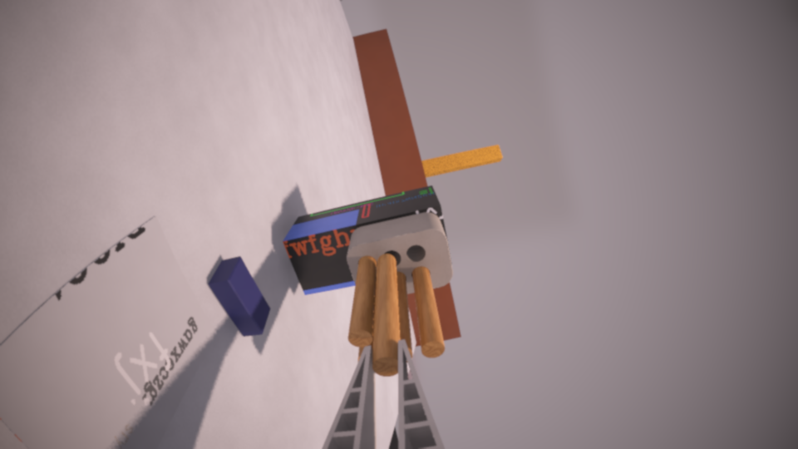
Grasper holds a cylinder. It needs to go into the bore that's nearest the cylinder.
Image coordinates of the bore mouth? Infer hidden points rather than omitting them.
(391, 258)
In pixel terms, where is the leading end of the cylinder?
(386, 262)
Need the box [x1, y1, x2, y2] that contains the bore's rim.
[382, 250, 401, 267]
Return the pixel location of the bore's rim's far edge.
(391, 267)
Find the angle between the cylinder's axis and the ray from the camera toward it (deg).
28
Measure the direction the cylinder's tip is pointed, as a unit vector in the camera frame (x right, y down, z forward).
[-0.02, -0.36, 0.93]
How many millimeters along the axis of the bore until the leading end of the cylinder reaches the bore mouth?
5.7 mm
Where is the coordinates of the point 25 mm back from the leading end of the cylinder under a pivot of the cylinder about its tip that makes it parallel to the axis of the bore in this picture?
(386, 287)
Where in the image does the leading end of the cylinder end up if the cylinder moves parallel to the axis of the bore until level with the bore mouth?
(386, 257)
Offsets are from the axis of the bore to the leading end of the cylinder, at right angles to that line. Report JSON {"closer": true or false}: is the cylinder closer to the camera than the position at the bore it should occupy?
{"closer": true}
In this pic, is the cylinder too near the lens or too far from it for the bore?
Too near
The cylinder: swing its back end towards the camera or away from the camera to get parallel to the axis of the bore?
away
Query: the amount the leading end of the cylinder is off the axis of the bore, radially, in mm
3.0
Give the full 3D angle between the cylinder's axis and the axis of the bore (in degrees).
2
